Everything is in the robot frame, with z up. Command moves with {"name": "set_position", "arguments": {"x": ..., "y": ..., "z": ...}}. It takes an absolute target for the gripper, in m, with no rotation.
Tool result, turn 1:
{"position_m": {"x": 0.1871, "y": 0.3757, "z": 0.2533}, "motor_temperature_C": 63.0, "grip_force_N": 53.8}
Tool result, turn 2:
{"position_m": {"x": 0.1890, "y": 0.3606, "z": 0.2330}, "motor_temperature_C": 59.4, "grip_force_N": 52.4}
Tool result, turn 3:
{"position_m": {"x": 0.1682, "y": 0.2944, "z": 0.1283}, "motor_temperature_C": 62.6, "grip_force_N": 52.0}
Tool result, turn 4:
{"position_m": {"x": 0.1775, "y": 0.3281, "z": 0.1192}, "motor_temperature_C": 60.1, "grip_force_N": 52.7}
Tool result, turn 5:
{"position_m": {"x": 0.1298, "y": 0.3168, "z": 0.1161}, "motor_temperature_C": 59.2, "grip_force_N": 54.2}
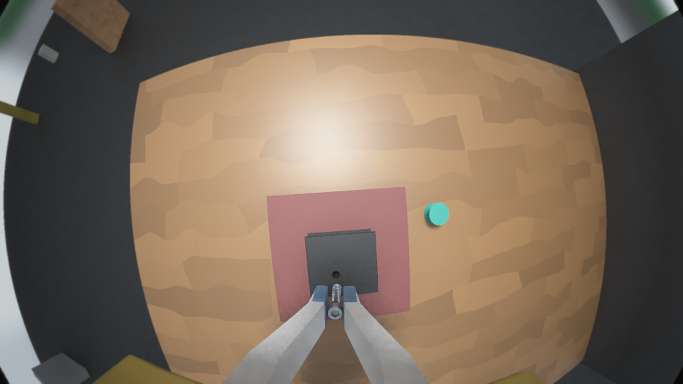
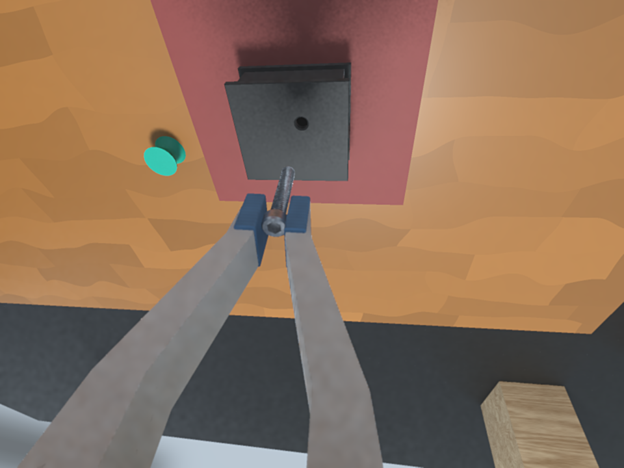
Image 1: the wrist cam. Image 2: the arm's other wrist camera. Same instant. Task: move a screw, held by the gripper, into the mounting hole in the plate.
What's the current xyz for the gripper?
{"x": 0.1298, "y": 0.3168, "z": 0.1161}

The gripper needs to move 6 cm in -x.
{"name": "set_position", "arguments": {"x": 0.0698, "y": 0.3168, "z": 0.1161}}
